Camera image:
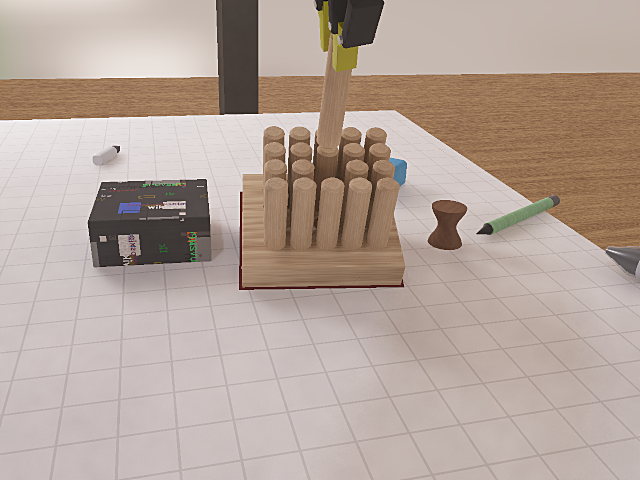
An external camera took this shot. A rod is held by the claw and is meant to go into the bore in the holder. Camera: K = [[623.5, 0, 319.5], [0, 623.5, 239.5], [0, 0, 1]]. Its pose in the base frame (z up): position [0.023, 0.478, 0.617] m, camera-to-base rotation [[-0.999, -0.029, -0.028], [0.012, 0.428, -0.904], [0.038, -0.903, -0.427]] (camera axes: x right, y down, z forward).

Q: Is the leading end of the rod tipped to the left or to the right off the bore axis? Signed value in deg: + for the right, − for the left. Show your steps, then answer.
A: Leading end at [328, 143]
50 mm back along its center line: [337, 76]
If it were straight, that would be at [334, 76]
The difference has a component of 3.0 px to the right
At about 1.67 px/mm, that's 3.0 / 1.67 = 1.8 mm
Its back end leans asin(1.8 / 50) = 2° that way, so its leading end points to the left
So: -2

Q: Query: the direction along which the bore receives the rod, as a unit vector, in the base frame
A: [0.03, -0.36, -0.93]

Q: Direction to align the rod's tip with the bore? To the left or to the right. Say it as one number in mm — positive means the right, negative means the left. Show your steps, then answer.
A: Leading end at [328, 143], bore at [324, 223]
Gap along the axis ≈ 80.4 mm
Pushed straight in, it lands at [319, 229]
Its miss has a component of 4.3 px to the left
Scale that way ≈ 1.33 px/mm
Offset = 4.3 / 1.33 = 3.2 mm
So: 3.2

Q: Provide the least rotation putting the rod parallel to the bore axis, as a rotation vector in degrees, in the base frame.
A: [-1, 2, -1]

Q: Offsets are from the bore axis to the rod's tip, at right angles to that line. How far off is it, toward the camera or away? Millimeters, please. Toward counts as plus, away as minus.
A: +6.1 mm

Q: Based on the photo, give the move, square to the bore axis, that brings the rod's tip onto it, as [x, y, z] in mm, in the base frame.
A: [-3.7, -5.5, 2.0]

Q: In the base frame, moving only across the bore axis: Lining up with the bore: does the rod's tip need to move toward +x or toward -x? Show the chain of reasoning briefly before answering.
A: Move to the right ≈ 3.3 mm, along [-1.00, 0.06, -0.06]
Move away from the viewer ≈ 6.1 mm, along [-0.07, -0.93, 0.36]
x: 3.3 × -1.0 + 6.1 × -0.07 = -3.7 mm
So: -x

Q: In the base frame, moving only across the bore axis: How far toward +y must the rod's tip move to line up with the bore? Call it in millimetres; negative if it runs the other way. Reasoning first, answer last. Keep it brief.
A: Move to the right ≈ 3.3 mm, along [-1.00, 0.06, -0.06]
Move away from the viewer ≈ 6.1 mm, along [-0.07, -0.93, 0.36]
y: 3.3 × 0.06 + 6.1 × -0.93 = -5.5 mm
So: -5.5

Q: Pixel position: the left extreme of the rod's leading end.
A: [319, 142]

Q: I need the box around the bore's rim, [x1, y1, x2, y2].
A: [313, 216, 334, 231]

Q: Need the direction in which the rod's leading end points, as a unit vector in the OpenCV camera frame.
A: [-0.11, 0.69, 0.71]
